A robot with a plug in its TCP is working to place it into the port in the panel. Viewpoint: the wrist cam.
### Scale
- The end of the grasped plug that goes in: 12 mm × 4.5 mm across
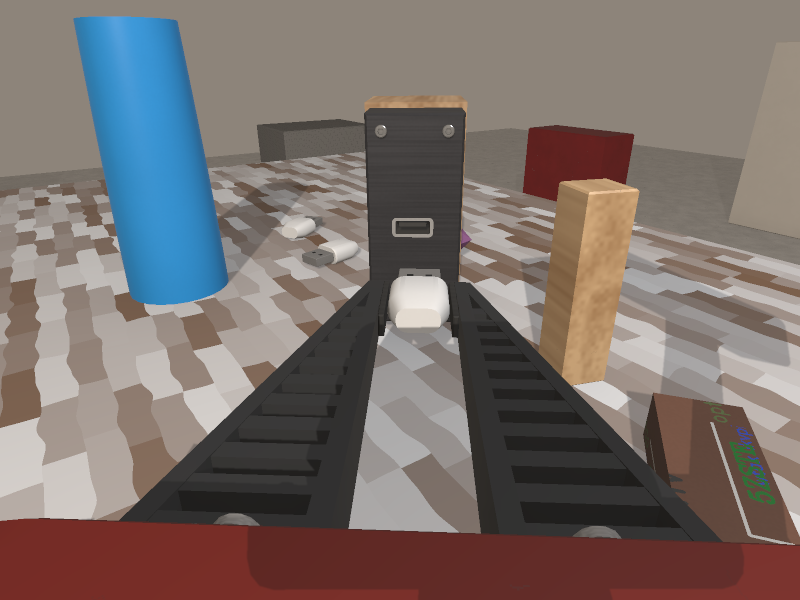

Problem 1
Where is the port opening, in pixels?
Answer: [412, 227]

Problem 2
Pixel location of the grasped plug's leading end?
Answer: [419, 275]

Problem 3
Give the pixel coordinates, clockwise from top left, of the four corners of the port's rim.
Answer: [395, 220], [430, 221], [429, 234], [395, 233]

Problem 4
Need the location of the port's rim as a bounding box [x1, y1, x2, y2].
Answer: [395, 220, 430, 234]

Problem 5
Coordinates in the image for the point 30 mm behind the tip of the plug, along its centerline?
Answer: [418, 320]

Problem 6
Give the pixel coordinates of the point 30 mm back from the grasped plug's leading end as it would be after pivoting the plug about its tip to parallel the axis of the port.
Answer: [418, 321]

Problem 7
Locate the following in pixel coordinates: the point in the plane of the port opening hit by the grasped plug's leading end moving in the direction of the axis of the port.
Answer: [420, 239]

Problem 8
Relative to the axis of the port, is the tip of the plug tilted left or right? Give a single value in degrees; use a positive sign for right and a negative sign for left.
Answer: 0.2

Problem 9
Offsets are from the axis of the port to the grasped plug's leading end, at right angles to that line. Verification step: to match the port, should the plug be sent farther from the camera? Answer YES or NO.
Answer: NO

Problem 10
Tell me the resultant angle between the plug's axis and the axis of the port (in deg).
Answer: 0.7°
